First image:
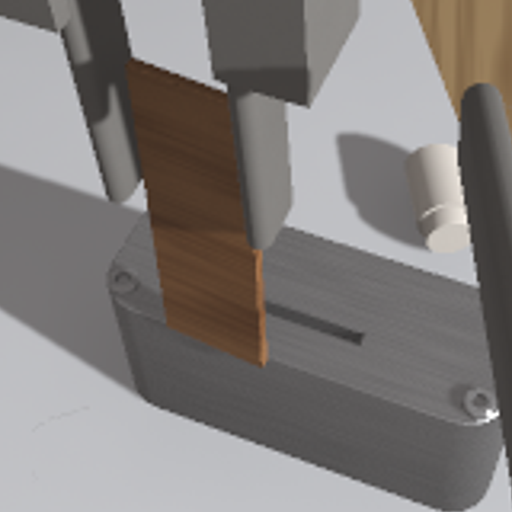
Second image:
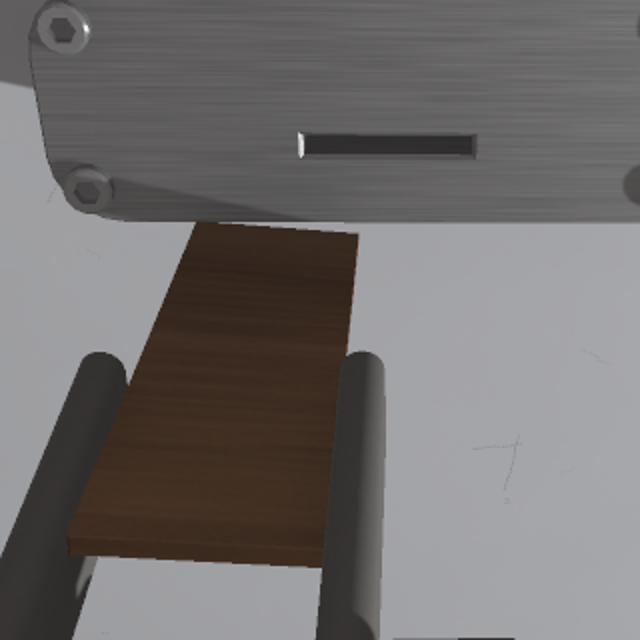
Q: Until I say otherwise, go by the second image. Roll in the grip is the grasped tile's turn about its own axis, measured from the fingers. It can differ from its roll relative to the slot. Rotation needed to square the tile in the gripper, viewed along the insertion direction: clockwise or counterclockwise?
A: Counterclockwise
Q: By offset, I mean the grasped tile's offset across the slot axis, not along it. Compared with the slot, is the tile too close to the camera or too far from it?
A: Too far
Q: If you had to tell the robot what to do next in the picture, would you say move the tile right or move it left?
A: I'd say move it right.
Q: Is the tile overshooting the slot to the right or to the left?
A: left
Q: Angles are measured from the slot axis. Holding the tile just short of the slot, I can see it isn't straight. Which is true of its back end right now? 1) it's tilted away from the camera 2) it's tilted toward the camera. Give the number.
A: 2
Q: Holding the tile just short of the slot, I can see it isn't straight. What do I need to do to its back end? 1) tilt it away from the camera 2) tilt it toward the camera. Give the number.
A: 1
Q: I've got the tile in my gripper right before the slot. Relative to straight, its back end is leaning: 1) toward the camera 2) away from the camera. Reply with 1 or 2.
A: 1
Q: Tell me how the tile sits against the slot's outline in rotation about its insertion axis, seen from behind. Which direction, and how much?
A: Clockwise, 5 degrees
